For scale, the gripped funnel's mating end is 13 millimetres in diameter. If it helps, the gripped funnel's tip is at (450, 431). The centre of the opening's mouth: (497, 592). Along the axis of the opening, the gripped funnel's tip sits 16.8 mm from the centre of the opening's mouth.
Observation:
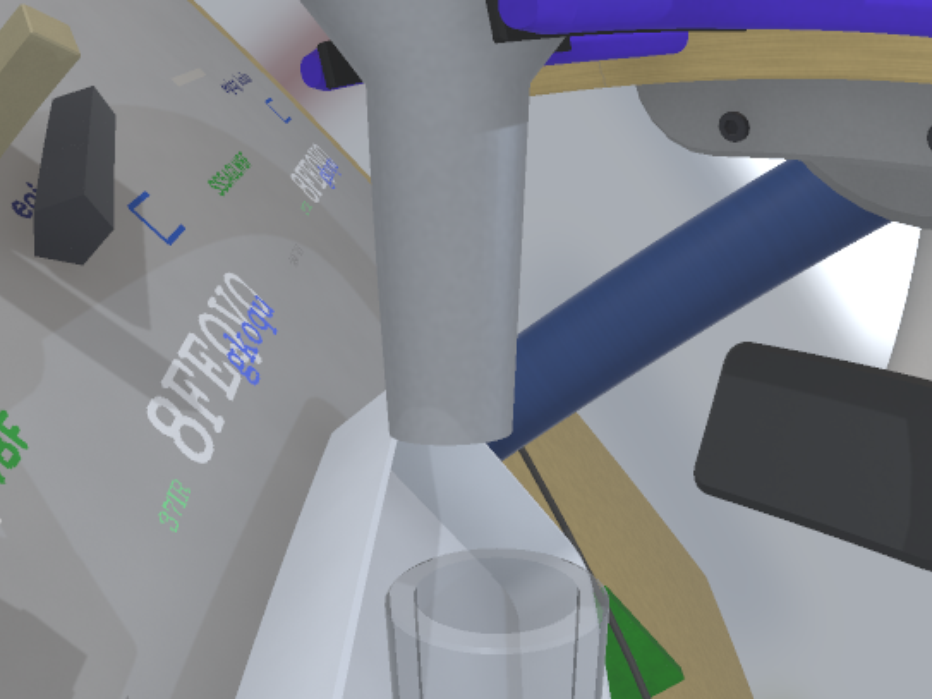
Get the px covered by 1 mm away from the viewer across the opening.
4.7
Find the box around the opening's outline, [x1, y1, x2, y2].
[413, 557, 580, 633]
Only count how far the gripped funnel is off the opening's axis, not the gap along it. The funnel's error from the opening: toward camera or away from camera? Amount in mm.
Toward camera, 2.7 mm.
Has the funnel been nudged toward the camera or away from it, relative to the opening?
Toward it
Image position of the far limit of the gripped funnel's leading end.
(452, 418)
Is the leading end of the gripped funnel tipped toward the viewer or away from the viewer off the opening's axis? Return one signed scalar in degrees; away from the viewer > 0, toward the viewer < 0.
-3
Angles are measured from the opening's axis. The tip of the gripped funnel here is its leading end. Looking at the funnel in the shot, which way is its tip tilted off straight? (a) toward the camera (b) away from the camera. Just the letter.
a
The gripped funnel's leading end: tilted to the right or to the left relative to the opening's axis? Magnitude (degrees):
0 degrees
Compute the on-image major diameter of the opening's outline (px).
166 px
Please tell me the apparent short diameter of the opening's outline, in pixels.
76 px
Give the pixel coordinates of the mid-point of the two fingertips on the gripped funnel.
(396, 40)
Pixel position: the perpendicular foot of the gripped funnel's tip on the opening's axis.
(497, 422)
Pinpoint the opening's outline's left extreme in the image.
(414, 593)
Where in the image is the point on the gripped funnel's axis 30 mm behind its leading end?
(448, 77)
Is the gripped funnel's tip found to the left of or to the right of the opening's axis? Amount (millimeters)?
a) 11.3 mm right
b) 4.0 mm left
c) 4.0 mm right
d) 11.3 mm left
b
